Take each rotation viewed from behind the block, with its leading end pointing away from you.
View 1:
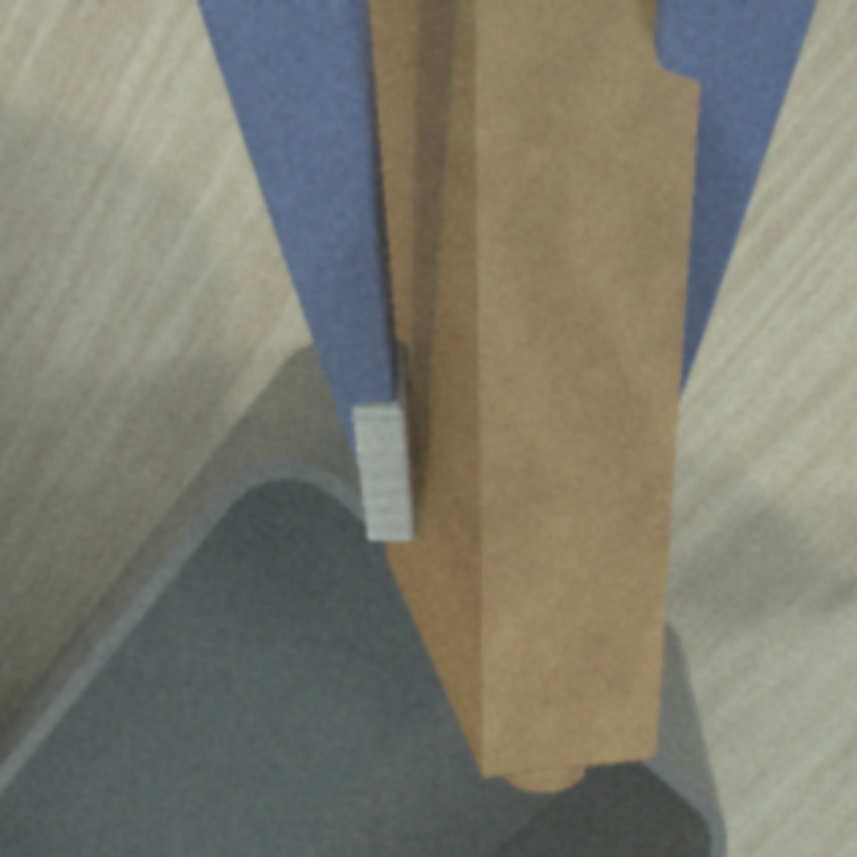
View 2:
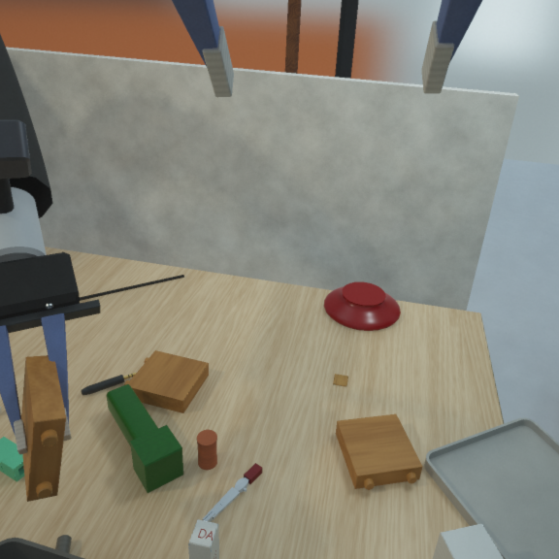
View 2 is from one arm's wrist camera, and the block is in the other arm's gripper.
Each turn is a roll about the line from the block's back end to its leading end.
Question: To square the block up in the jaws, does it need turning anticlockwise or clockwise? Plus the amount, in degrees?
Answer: 12° clockwise

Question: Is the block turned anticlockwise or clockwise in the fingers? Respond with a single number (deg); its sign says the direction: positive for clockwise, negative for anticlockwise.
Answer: -12
